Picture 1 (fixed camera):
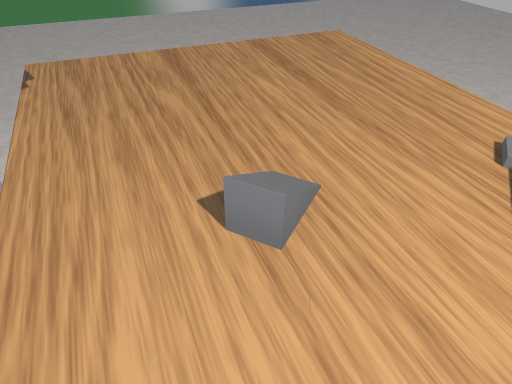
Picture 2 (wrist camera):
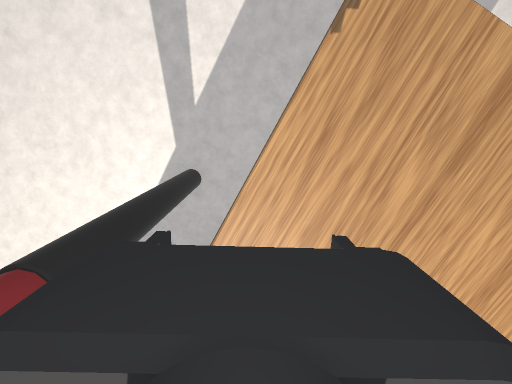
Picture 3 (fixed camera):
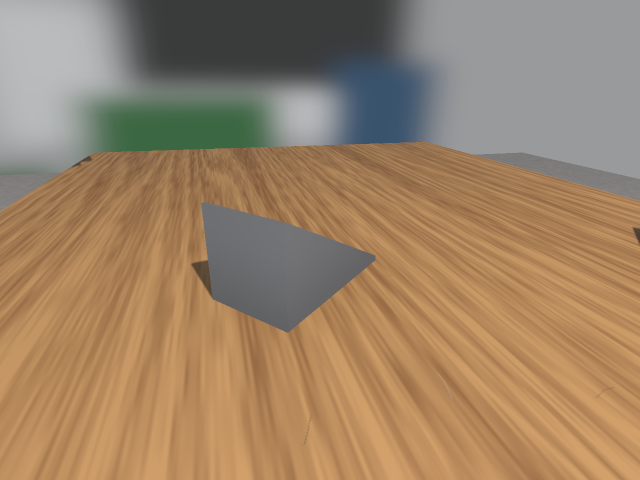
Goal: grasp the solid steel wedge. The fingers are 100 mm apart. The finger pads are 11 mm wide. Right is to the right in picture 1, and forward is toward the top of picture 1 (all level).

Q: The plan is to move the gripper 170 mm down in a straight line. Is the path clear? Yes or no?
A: No
